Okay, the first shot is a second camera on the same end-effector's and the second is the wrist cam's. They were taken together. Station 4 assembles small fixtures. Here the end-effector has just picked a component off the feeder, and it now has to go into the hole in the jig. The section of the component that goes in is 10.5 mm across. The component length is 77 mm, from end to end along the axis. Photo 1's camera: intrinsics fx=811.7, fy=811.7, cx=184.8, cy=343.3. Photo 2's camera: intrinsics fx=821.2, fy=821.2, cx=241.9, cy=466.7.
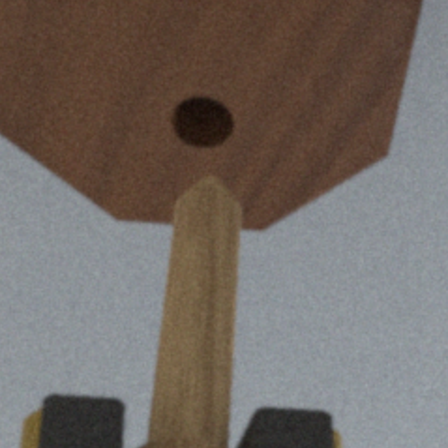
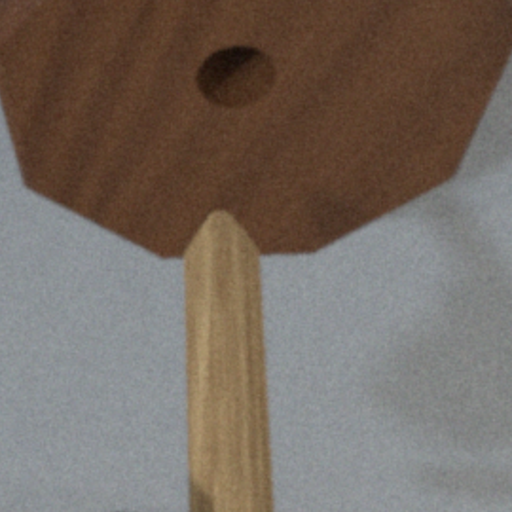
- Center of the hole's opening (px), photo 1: (202, 123)
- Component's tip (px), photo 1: (210, 184)
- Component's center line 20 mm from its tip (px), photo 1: (202, 276)
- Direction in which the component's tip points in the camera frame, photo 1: [0.08, -0.80, 0.59]
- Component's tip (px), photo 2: (220, 219)
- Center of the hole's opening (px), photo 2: (236, 78)
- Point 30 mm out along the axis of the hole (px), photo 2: (255, 255)
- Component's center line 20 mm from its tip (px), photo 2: (225, 346)
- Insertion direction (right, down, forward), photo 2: [-0.09, -0.94, 0.33]
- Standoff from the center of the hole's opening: 21 mm
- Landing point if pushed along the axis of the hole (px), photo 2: (209, 101)
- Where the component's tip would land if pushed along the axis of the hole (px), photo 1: (223, 104)

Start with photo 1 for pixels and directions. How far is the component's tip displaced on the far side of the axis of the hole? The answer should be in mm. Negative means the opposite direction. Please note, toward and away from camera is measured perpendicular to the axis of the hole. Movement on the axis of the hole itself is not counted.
-5

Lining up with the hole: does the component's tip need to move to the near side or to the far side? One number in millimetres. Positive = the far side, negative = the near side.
5

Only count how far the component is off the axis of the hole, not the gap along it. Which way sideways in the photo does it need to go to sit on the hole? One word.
left

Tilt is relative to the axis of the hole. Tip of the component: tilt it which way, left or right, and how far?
3° to the right

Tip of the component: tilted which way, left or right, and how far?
3° to the left

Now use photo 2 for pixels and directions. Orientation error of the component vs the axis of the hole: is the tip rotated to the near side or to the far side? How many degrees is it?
0 degrees

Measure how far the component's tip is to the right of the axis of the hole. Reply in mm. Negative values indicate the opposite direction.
-4

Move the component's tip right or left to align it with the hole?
Right
